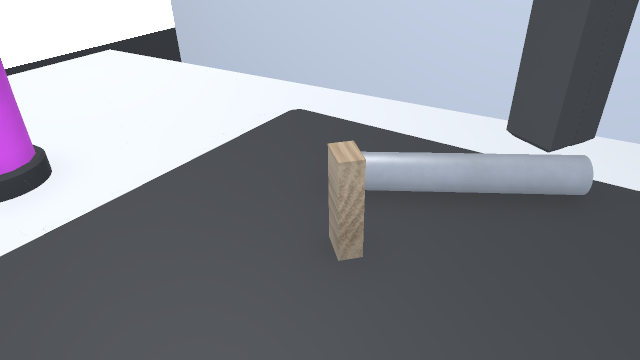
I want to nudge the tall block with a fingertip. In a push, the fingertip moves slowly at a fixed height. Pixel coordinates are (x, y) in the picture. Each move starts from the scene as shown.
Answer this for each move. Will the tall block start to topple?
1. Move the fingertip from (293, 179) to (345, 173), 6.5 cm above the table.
Yes
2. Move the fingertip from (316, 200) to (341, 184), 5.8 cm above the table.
Yes
